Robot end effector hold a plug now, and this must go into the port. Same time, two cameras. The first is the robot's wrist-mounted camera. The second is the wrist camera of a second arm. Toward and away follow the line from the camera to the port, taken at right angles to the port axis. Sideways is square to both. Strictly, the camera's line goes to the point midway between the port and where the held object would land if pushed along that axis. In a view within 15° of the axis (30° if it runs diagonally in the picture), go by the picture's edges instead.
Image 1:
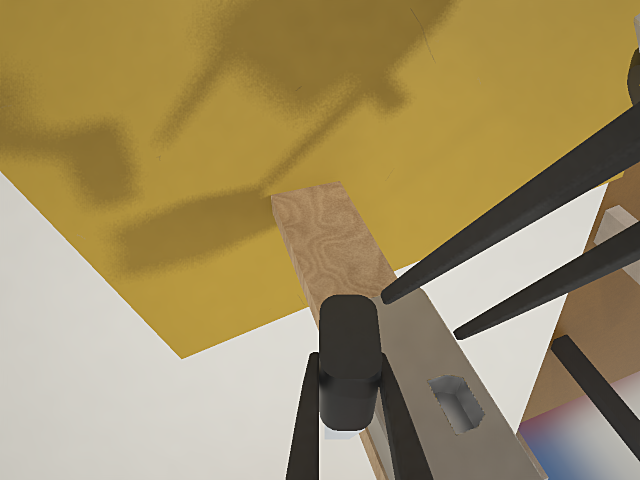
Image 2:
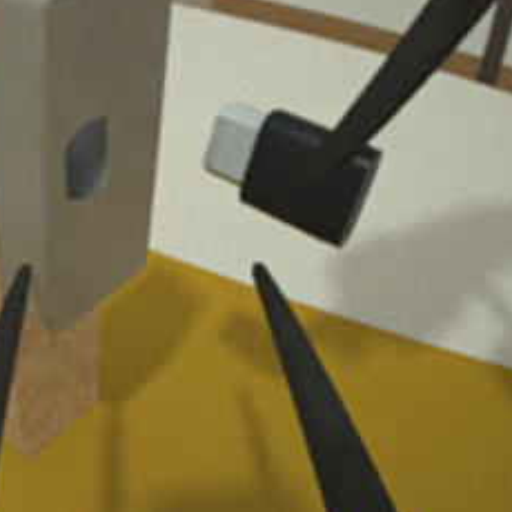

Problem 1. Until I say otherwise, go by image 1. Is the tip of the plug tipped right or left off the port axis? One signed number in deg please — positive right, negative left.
0.0
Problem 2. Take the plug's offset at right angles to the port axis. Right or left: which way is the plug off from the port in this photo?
It's off to the left.
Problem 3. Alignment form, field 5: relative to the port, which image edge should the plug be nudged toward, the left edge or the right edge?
Right edge
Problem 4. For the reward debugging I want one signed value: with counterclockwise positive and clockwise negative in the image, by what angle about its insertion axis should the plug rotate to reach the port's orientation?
18.4°
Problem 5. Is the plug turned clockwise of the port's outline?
Yes.
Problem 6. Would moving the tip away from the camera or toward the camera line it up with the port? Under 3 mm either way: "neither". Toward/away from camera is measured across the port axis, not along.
away
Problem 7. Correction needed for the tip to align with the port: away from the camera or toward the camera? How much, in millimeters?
away, 23.9 mm
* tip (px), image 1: (343, 408)
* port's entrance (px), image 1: (457, 401)
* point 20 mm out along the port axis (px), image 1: (469, 374)
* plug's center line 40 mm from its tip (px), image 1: (348, 345)
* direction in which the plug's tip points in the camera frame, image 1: [0.00, 0.71, 0.70]
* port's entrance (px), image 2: (86, 162)
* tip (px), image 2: (219, 137)
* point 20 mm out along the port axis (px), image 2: (150, 196)
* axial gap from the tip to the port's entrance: 11.7 mm
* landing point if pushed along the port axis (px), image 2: (187, 123)
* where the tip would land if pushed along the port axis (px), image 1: (342, 422)
